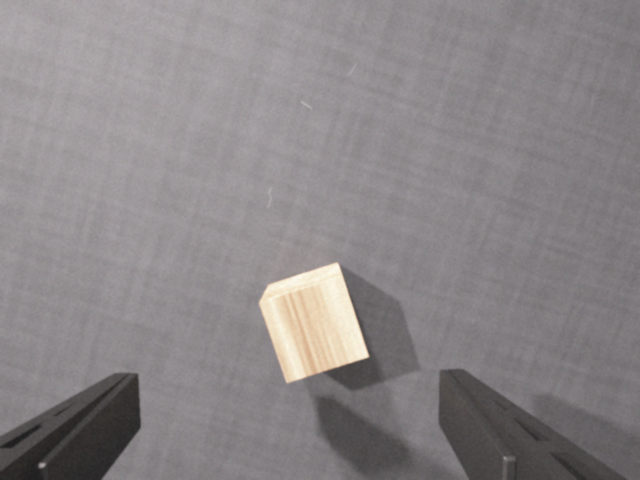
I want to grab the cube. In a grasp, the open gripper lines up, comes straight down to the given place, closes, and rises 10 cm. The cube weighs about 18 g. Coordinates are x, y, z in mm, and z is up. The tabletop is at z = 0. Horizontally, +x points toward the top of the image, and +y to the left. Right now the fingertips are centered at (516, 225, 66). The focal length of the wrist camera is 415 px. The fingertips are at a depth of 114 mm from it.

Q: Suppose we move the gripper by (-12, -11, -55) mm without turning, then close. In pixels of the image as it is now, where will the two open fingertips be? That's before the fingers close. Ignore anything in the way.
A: (224, 362) and (424, 360)

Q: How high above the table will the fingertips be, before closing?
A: 11 mm

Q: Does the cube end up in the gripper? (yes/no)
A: no
